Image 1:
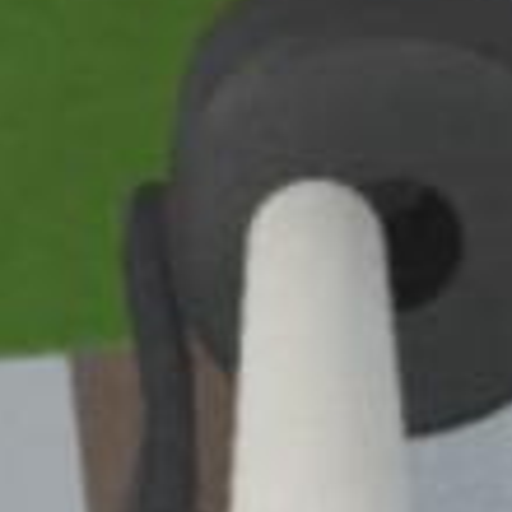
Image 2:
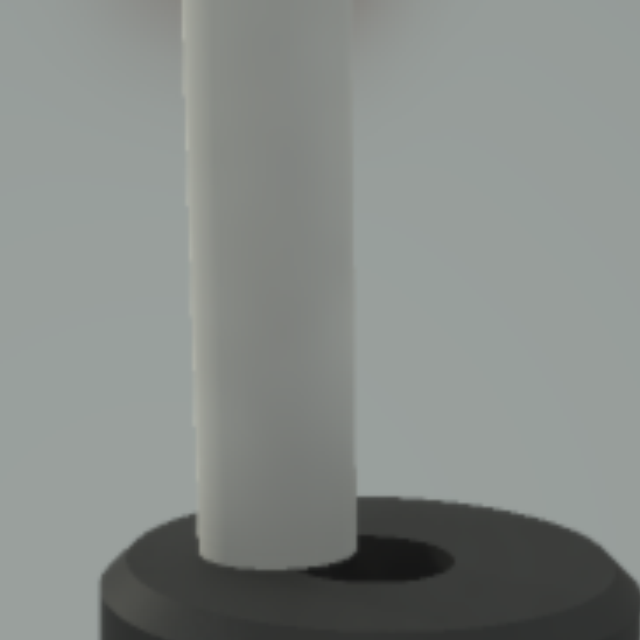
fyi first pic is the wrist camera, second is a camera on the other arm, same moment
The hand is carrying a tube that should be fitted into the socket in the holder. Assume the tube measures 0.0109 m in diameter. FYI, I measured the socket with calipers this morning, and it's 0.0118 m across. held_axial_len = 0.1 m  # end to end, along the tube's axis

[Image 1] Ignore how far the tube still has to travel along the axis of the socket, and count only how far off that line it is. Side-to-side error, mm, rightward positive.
-6.2 mm
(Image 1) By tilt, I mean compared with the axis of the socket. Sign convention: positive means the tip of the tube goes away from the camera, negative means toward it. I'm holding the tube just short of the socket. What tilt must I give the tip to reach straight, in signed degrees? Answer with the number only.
-2
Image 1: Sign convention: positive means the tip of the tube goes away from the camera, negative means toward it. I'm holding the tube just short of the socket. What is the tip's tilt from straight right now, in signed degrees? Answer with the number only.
2
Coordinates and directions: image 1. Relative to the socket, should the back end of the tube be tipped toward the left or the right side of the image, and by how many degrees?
Toward the right side, 2 degrees
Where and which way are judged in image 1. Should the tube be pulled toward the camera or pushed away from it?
pushed
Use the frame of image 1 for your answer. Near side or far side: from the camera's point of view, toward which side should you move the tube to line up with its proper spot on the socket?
Far side
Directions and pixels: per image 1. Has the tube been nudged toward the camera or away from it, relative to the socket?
Toward it
